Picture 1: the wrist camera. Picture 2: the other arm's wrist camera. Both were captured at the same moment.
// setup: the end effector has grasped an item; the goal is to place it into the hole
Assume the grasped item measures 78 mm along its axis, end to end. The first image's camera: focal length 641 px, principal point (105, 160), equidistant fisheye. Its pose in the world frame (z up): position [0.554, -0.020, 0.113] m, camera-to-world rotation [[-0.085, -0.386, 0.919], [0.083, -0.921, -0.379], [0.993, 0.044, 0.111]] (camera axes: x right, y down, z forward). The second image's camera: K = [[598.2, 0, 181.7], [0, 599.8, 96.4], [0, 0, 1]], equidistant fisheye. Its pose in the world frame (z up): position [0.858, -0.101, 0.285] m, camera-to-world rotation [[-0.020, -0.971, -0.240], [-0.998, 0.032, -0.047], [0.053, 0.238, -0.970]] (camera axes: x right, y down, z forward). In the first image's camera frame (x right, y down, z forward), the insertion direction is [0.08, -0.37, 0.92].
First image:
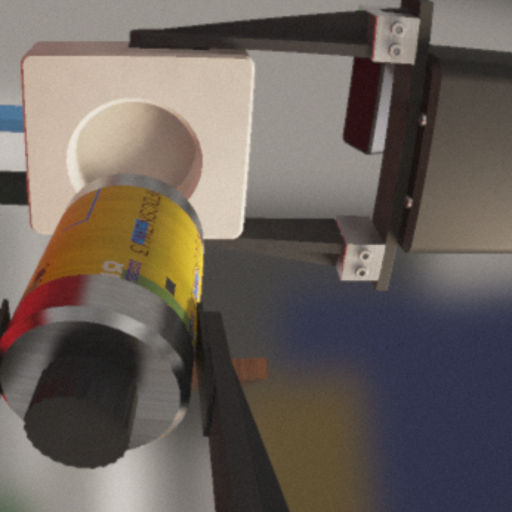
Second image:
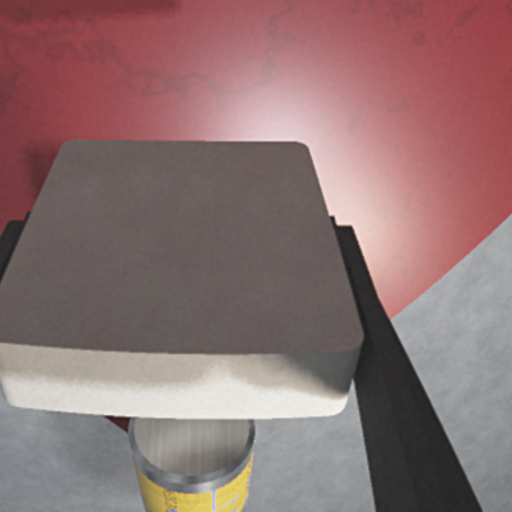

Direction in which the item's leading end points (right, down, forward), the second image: [-0.03, -0.88, -0.48]
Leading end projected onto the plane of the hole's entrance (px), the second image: (191, 292)
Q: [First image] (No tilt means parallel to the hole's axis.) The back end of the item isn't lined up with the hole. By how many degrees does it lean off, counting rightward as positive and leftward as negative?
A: -5.1°
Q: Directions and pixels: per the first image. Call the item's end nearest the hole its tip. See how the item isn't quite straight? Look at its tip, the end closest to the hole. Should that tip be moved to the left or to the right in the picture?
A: Left
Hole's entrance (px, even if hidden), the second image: (199, 288)
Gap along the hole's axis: 60.4 mm
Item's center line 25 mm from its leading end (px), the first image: (118, 283)
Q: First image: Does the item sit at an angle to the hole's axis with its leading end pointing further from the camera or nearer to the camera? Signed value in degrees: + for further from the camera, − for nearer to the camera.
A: -1.6
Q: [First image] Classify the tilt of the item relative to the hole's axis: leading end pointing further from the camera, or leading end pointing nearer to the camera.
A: Nearer
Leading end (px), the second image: (191, 426)
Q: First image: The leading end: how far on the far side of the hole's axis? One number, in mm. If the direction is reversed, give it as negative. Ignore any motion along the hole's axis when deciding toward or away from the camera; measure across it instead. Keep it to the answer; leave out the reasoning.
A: -2.2
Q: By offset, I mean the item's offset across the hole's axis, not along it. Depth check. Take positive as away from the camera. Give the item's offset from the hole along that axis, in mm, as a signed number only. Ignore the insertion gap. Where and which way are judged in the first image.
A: -2.2
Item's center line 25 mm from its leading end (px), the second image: (193, 459)
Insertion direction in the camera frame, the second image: [-0.01, -0.92, -0.40]
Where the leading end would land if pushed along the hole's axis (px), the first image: (139, 158)
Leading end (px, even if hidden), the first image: (132, 235)
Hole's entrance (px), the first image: (134, 163)
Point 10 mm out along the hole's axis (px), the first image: (133, 173)
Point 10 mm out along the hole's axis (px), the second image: (199, 315)
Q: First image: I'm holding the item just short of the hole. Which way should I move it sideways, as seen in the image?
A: Left.
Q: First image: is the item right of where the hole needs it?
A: yes
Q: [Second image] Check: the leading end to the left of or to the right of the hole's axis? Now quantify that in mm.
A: 2.1 mm left
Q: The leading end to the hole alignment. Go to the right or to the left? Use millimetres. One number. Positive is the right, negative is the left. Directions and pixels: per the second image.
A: 2.1
